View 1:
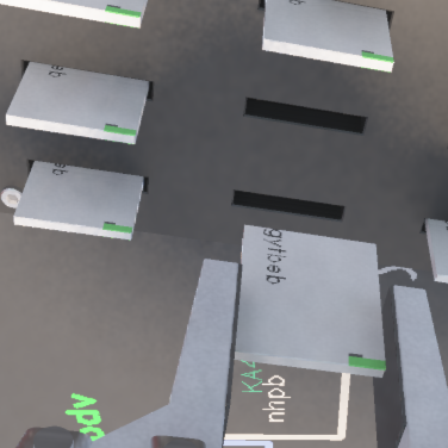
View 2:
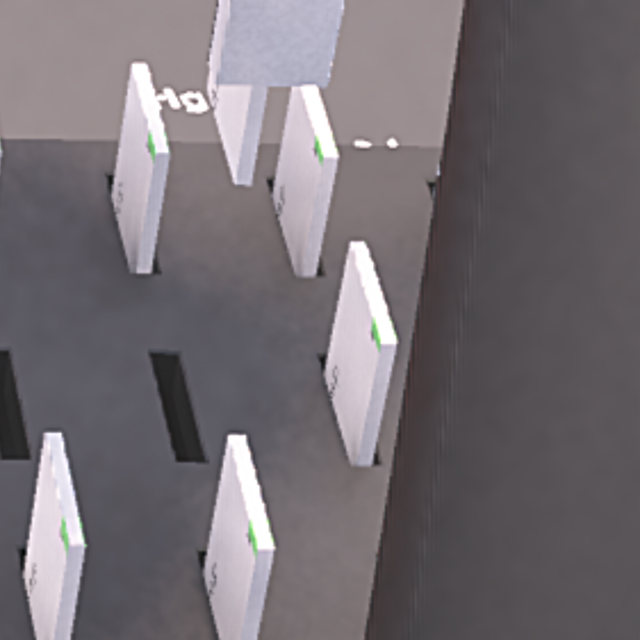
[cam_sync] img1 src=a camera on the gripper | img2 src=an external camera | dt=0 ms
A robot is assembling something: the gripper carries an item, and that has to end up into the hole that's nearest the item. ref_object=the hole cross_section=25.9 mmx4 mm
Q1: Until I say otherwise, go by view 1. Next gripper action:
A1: It's lined up and straight, so slide it straight in.
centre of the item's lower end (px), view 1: [310, 238]
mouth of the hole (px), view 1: [305, 116]
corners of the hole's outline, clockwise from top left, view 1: [247, 98], [366, 118], [362, 134], [244, 115]
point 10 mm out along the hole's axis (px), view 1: [306, 141]
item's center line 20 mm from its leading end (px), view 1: [309, 312]
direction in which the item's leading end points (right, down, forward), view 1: [-0.03, -0.71, 0.70]
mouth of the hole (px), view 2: [178, 405]
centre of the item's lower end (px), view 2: [228, 137]
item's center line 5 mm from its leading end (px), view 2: [234, 104]
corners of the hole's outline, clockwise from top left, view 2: [150, 351], [179, 351], [206, 461], [177, 461]
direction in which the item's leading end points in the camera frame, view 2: [-0.04, 0.76, 0.65]
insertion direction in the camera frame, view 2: [-0.04, 0.75, 0.66]
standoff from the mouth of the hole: 43.1 mm
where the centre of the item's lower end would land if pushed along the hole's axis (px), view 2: [181, 407]
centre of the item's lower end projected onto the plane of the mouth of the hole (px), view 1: [308, 115]

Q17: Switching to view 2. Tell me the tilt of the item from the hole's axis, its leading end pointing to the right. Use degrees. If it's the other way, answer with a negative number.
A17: 0
